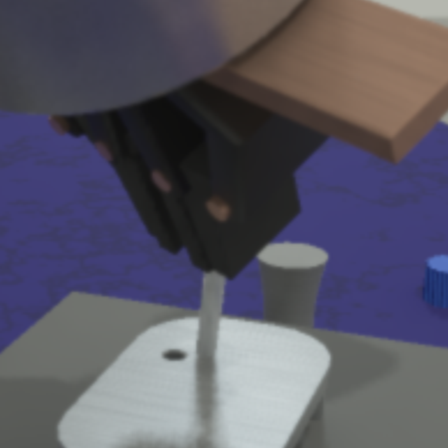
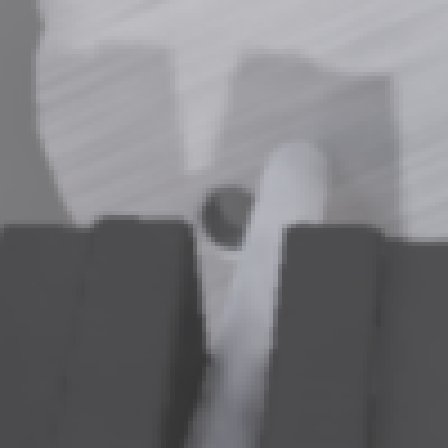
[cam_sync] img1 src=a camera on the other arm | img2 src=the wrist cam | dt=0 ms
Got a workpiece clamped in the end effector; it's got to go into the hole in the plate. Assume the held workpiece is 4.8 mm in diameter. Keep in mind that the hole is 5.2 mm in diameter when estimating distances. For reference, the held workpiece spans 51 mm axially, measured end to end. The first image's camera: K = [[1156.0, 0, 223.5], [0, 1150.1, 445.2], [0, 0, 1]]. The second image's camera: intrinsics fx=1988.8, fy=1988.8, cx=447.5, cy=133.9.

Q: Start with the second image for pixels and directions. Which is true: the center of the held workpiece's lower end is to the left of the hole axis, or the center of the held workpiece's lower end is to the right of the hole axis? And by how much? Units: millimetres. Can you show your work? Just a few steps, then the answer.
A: Tip at [299, 168], hole at [231, 222]
Gap along the axis ≈ 0.4 mm
Pushed straight in, it lands at [300, 167]
Its miss has a component of 70.2 px right
Scale that way ≈ 12.9 px/mm
Offset = 70.2 / 12.9 = 5.4 mm
Answer: right, 5.4 mm
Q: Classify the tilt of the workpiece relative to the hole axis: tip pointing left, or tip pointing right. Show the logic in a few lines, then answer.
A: Tip at [299, 168]
30 mm back along its center line: [257, 337]
If it were straight, that would be at [193, 327]
The difference has a component of 62.0 px right
At about 16.03 px/mm, that's 62.0 / 16.03 = 3.9 mm
Its rear end leans asin(3.9 / 30) = 7° that way, so its tip points left
Answer: left
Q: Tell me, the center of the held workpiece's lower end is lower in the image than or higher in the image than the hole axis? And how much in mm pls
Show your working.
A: Tip at [299, 168], hole at [231, 222]
Gap along the axis ≈ 0.4 mm
Pushed straight in, it lands at [300, 167]
Its miss has a component of 58.4 px toward the top of the picture
Scale that way ≈ 12.41 px/mm
Offset = 58.4 / 12.41 = 4.7 mm
Answer: higher, 4.7 mm
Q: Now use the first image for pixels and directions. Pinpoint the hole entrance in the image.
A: [174, 354]
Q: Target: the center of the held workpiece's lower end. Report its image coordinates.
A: [205, 354]
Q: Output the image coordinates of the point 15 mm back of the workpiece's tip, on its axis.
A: [212, 298]
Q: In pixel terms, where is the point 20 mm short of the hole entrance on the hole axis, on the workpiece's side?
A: [175, 274]
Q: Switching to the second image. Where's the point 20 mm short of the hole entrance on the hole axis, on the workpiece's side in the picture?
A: [158, 325]
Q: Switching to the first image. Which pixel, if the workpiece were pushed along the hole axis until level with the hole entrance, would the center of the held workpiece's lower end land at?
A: [205, 356]
